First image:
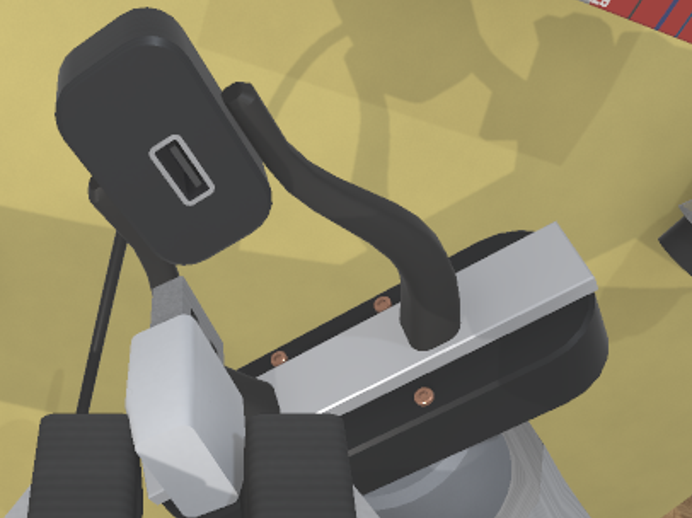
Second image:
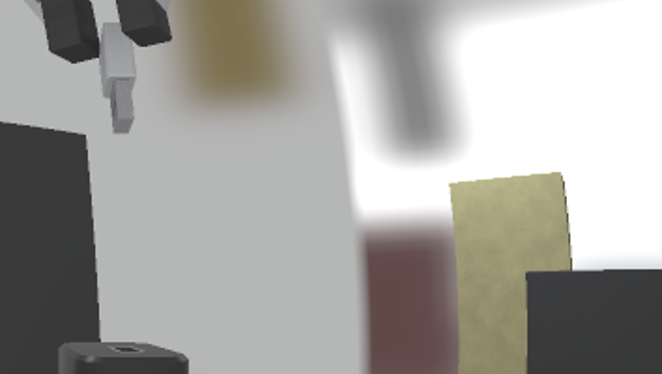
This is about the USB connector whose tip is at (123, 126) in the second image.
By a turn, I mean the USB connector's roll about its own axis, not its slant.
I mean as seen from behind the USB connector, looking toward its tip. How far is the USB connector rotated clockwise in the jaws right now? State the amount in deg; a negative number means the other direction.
-27
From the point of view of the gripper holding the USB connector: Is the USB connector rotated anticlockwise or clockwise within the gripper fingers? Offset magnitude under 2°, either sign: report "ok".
anticlockwise
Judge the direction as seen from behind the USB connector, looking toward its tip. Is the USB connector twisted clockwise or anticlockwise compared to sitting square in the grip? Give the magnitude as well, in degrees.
27° anticlockwise
